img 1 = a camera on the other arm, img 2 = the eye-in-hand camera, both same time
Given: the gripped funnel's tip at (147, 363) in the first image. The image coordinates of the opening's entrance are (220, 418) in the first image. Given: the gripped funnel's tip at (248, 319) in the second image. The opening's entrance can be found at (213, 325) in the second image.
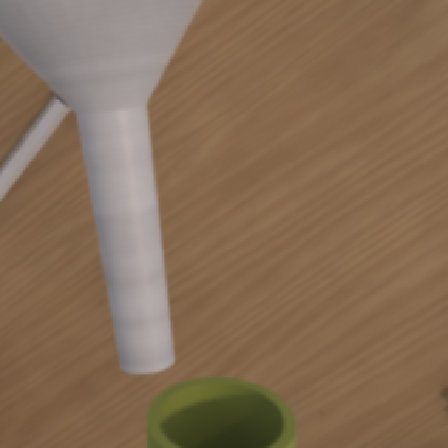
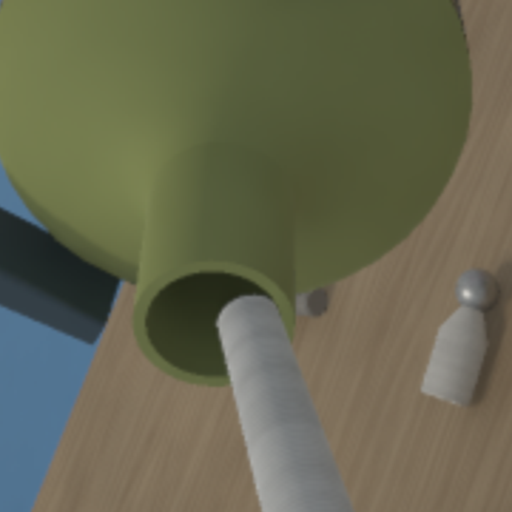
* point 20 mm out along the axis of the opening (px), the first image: (222, 265)
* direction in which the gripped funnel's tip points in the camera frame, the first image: [0.14, 0.98, 0.14]
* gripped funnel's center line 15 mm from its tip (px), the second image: (280, 425)
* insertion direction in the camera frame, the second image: [0.00, -0.47, 0.89]
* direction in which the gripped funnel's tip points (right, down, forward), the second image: [-0.22, -0.45, 0.87]
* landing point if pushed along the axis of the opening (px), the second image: (250, 270)
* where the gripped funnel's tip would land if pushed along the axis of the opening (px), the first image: (148, 419)
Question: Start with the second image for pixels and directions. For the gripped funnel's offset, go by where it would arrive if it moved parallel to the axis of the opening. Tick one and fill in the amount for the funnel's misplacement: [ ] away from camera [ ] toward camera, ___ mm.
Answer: Toward camera, 8 mm
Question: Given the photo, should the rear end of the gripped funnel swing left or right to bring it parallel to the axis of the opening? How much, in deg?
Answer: 13 degrees left
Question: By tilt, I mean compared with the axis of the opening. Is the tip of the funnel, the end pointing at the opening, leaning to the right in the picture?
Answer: No
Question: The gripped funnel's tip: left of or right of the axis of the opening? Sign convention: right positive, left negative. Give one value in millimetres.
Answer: 4
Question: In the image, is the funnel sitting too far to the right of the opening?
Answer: Yes
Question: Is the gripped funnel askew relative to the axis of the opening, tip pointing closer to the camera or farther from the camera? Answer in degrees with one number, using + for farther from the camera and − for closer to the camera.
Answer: 1
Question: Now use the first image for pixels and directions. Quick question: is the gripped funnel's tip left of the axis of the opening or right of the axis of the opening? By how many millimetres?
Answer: 9 mm left
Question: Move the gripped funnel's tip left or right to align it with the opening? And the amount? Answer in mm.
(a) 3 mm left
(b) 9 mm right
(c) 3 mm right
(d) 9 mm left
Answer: b
